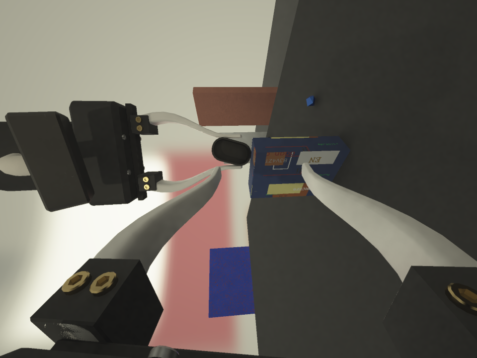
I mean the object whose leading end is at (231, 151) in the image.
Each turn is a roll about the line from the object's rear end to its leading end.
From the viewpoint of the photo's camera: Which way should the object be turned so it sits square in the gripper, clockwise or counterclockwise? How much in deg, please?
16 degrees counterclockwise
